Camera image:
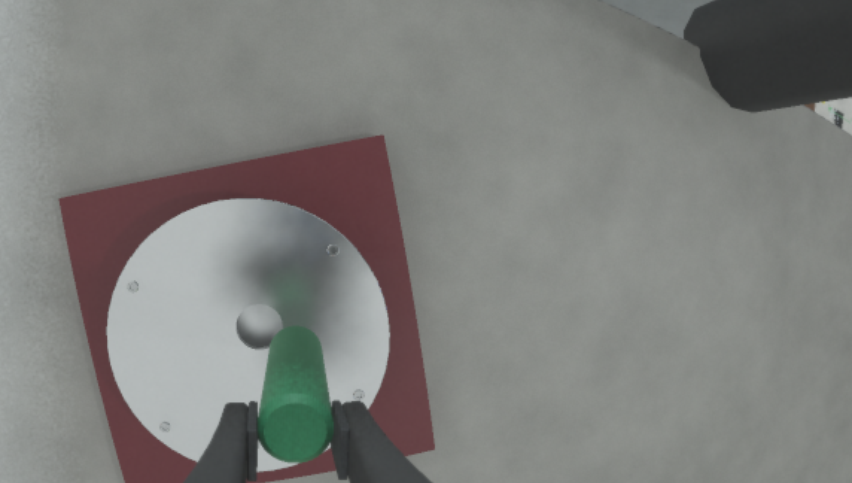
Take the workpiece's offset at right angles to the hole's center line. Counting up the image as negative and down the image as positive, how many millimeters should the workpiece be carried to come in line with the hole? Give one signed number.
-2.1 mm
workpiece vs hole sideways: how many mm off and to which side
15.2 mm, right
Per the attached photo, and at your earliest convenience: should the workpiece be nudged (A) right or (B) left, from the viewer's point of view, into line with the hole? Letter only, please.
B
